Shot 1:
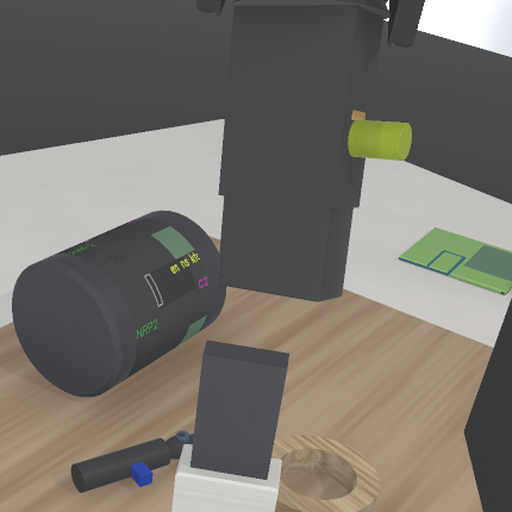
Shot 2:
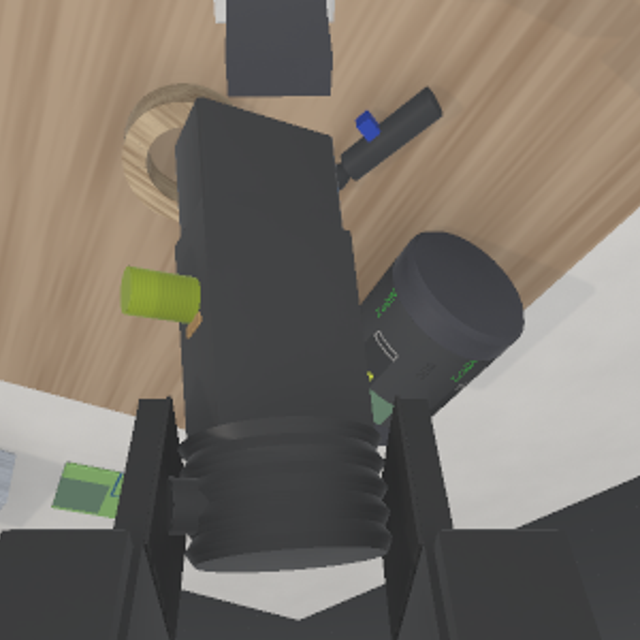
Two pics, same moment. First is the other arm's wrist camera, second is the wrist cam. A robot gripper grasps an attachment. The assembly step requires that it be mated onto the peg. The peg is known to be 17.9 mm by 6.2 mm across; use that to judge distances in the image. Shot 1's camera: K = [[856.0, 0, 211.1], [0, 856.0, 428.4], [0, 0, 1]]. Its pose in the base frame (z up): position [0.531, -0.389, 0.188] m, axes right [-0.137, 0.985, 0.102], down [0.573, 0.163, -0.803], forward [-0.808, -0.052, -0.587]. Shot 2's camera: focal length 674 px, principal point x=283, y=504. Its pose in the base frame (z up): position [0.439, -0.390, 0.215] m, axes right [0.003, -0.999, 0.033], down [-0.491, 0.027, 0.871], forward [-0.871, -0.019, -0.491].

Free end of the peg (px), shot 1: x=246, y=354
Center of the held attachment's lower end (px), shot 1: x=278, y=290
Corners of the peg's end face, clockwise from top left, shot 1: x=206, y=340, x=289, y=353, x=287, y=368, x=202, y=354
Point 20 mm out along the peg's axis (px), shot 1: x=259, y=267
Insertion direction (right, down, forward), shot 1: [-0.10, 0.80, 0.59]
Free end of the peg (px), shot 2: x=279, y=77
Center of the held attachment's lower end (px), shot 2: x=253, y=141
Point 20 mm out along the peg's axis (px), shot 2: x=283, y=149
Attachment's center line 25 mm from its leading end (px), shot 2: x=266, y=282
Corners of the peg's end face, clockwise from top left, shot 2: x=225, y=59, x=333, y=57, x=330, y=95, x=227, y=97
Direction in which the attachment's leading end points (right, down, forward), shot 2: [-0.09, -0.98, 0.20]
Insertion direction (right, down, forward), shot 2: [-0.03, -0.87, 0.49]
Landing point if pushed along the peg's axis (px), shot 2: x=252, y=89
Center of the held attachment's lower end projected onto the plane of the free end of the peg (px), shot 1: x=268, y=353
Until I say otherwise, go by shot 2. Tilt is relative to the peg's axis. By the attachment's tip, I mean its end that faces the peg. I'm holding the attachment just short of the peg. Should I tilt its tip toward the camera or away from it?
Away from the camera.
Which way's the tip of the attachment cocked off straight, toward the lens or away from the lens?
Toward
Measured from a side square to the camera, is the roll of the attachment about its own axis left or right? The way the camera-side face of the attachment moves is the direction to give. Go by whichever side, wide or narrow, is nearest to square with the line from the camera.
Right
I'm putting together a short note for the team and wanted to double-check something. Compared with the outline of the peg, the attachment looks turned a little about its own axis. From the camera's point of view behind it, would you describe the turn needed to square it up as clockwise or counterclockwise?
Counterclockwise
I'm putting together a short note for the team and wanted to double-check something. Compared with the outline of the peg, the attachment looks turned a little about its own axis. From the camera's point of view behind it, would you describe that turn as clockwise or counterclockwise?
Clockwise
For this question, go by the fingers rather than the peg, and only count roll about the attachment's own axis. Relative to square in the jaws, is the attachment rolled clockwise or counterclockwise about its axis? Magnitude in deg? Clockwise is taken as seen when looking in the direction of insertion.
26° clockwise
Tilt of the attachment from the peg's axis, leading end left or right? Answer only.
Left
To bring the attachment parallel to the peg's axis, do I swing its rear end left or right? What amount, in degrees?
3° left
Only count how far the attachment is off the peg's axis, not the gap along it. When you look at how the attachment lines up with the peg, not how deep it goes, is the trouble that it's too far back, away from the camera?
Yes
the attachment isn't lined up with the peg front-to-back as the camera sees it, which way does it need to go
forward, toward the camera
